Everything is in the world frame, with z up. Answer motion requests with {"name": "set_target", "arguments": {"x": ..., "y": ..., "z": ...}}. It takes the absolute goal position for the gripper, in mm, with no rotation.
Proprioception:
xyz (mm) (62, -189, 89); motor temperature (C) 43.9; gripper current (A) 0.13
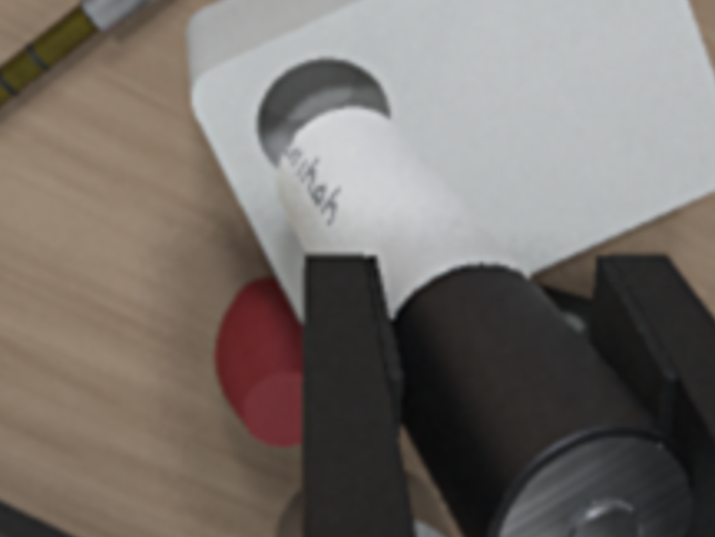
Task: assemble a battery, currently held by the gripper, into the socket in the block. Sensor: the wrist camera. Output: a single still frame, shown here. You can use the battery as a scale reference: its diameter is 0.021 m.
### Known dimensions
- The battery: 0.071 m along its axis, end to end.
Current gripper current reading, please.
0.13 A

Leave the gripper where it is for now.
{"name": "set_target", "arguments": {"x": 62, "y": -189, "z": 89}}

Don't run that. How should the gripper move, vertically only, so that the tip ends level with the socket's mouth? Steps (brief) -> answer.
Now at (62, -189, 89)
Move by (0, 0, -18)
x: 62 + 0 = 62
y: -189 + 0 = -189
z: 89 - 18 = 71
Final answer: {"name": "set_target", "arguments": {"x": 62, "y": -189, "z": 71}}
